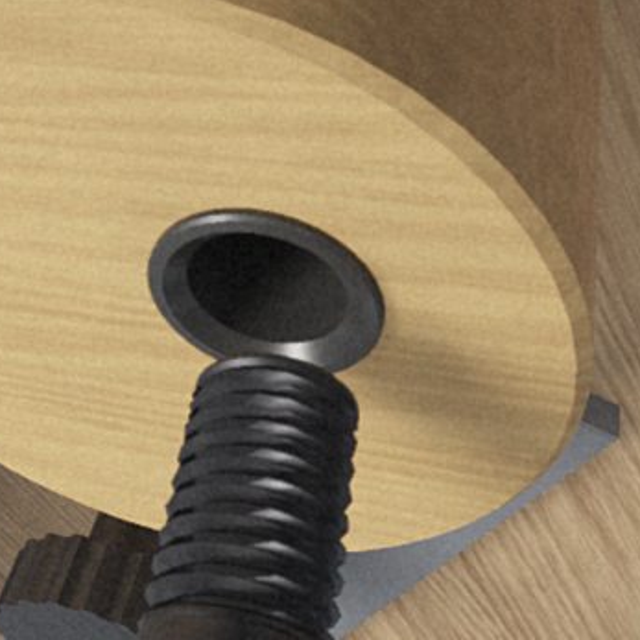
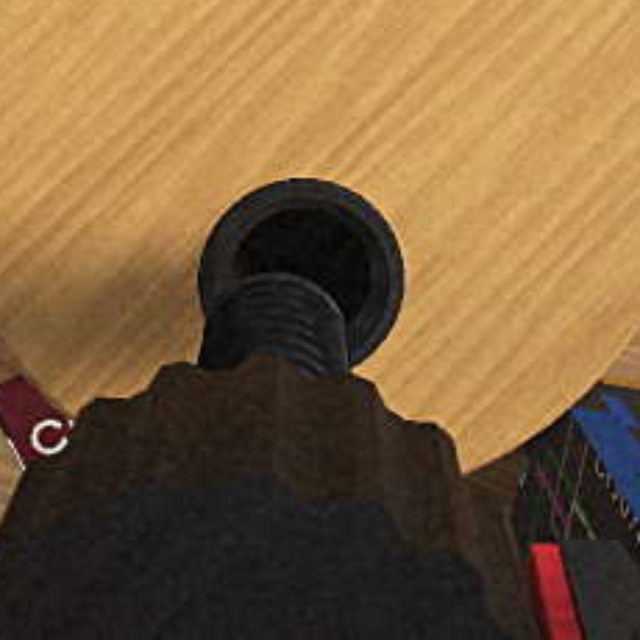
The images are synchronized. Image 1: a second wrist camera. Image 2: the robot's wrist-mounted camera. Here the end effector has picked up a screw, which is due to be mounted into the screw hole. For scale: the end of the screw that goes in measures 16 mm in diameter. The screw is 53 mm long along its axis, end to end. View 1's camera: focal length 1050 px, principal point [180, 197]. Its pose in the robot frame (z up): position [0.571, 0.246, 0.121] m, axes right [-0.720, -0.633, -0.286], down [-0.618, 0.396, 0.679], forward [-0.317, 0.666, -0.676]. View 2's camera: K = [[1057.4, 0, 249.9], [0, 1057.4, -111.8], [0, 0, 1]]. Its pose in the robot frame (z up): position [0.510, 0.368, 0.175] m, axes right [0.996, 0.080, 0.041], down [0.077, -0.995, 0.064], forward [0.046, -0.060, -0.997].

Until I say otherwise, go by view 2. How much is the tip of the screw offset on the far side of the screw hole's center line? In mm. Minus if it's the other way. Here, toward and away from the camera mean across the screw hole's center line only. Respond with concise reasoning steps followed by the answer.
View 2: tip at [277, 339], screw hole at [302, 284]
View 1: tip at [276, 397], screw hole at [260, 305]
Let g be the gap along the axis, d the offset away from view 2's camera, and s the offset to the right in view 2
s ≈ -3.8 mm
In view 2 it looks 4.9 mm out along the axis: 0.42 g + 0.91 d + 0.03 s = 4.9
In view 1 it looks 7.7 mm out along the axis: 0.78 g - 0.59 d - 0.21 s = 7.7
Solving: g = 9.6 mm, d = 1.1 mm
Answer: 1.1
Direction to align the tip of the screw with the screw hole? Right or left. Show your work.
Tip at [277, 339], screw hole at [302, 284]
Gap along the axis ≈ 9.6 mm
Pushed straight in, it lands at [271, 299]
Its miss has a component of 32.9 px left
Scale that way ≈ 8.59 px/mm
Offset = 32.9 / 8.59 = 3.8 mm
Answer: Right
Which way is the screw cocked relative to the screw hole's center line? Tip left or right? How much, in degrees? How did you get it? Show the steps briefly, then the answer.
Tip at [277, 339]
30 mm back along its center line: [262, 526]
If it were straight, that would be at [302, 524]
The difference has a component of 39.2 px left
At about 12.66 px/mm, that's 39.2 / 12.66 = 3.1 mm
Its rear end leans asin(3.1 / 30) = 6° that way, so its tip points right
Answer: Right, 6°
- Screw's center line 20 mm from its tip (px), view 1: [241, 609]
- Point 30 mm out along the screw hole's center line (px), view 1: [173, 584]
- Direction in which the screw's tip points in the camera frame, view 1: [0.20, -0.73, 0.65]
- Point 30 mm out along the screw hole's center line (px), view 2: [333, 432]
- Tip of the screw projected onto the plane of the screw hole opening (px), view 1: [298, 319]
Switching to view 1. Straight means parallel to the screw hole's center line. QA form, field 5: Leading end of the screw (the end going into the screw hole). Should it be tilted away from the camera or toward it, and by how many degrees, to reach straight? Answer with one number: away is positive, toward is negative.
3°
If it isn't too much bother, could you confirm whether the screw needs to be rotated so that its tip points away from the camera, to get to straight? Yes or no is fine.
Yes
